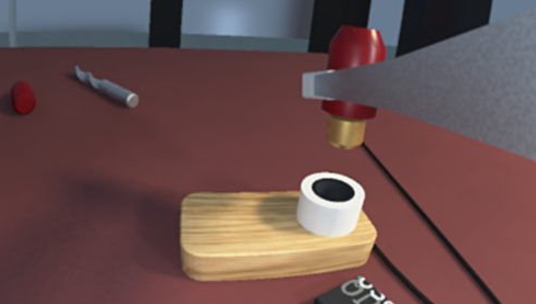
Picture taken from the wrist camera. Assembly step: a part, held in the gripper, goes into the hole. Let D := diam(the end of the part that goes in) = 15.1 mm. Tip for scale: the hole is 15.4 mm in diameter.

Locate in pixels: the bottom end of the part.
x=342, y=144

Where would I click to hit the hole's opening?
x=333, y=189

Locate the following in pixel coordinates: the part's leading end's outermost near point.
x=341, y=148

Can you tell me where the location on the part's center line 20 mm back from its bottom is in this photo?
x=351, y=96

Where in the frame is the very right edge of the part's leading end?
x=355, y=146

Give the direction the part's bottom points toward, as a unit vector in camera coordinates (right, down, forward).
[-0.11, 0.98, 0.19]

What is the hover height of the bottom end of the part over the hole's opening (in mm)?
21.2

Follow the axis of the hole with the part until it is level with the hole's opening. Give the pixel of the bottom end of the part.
x=333, y=187

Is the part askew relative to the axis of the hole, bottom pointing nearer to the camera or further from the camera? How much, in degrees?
5.0 degrees nearer

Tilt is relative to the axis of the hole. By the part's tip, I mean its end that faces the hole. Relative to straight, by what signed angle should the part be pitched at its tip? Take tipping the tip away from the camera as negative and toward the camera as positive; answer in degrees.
-5.0°

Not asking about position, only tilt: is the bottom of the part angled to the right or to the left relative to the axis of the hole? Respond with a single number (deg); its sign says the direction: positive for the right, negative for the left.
1.6

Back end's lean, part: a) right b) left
b

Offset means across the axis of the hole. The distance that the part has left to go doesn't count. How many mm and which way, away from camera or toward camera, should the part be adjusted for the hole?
1.5 mm toward the camera.

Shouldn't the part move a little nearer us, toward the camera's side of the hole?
Yes
